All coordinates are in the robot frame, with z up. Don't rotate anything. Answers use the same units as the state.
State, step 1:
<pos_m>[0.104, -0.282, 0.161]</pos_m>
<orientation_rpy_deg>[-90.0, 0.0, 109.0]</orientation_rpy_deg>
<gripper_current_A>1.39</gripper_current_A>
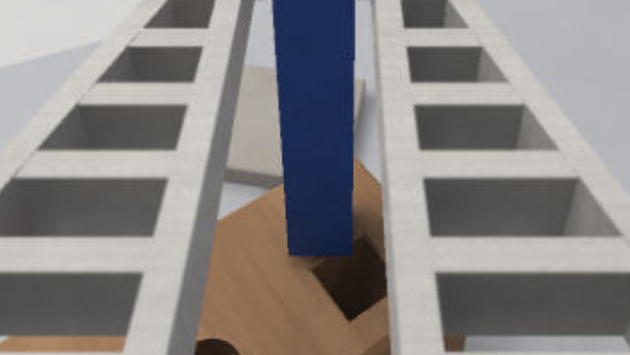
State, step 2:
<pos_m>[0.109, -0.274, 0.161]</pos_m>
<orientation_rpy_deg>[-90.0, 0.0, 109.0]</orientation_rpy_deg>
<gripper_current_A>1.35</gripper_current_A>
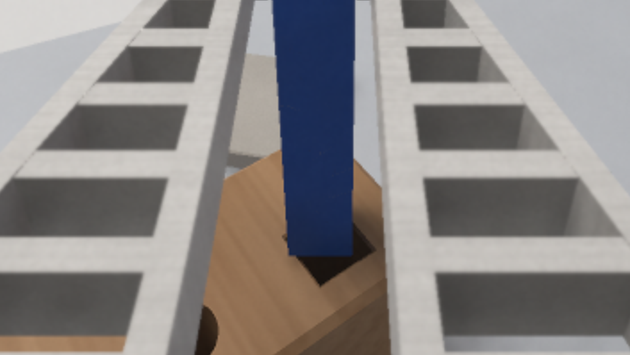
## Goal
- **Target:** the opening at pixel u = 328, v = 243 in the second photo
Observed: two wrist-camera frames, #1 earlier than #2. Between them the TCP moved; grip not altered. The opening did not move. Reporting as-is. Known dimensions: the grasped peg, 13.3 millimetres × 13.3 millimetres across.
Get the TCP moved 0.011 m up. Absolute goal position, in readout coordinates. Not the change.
[0.109, -0.274, 0.172]
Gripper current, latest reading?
1.35 A
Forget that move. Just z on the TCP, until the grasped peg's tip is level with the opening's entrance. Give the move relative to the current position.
[0.000, 0.000, -0.001]
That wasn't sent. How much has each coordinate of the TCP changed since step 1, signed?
[0.005, 0.008, 0.000]
